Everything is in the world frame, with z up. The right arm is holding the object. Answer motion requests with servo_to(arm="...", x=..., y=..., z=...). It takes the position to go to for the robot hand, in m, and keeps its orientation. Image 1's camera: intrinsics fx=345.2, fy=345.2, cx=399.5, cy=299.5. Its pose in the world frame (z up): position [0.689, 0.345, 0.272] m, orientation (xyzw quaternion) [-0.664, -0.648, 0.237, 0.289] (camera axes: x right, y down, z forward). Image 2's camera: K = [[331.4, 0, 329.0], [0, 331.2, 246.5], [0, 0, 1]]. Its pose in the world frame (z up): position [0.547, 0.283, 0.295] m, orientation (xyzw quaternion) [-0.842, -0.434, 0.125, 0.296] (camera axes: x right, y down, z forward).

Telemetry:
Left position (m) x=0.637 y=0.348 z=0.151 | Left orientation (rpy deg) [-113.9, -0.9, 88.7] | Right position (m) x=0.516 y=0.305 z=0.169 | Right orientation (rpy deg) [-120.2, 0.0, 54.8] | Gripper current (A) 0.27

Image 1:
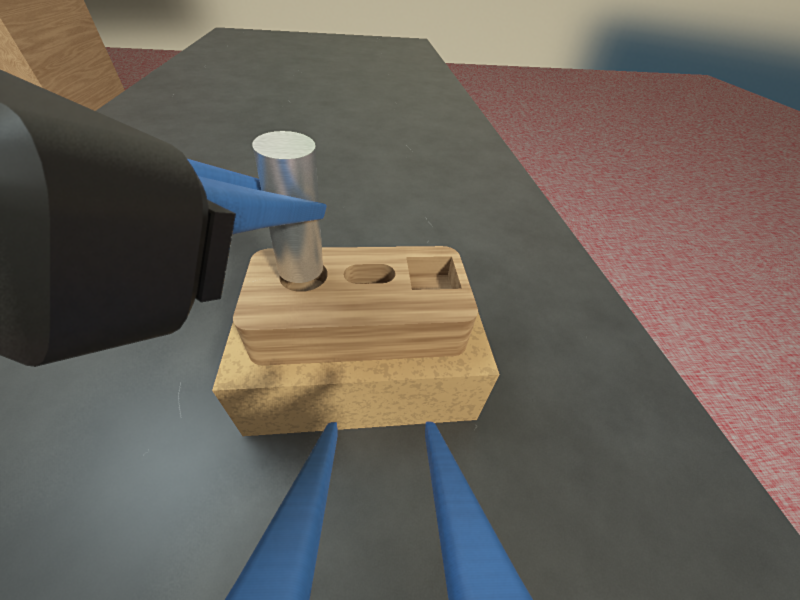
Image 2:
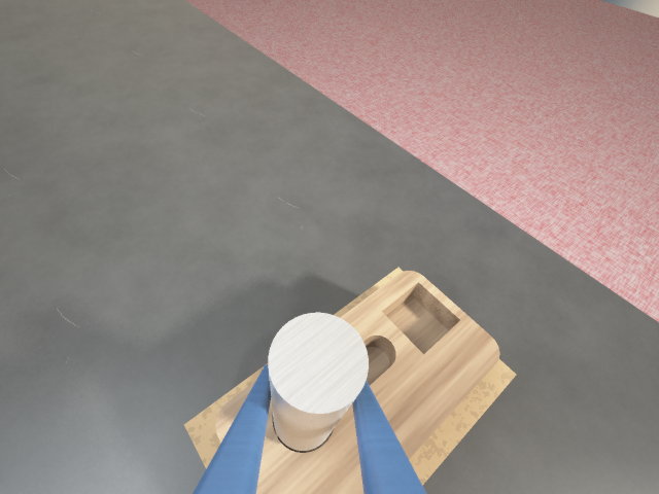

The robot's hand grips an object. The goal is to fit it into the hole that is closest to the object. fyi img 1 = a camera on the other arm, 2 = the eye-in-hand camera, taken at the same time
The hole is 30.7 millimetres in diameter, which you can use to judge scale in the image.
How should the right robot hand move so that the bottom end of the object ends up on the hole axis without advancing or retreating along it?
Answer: servo_to(arm="right", x=0.515, y=0.306, z=0.169)
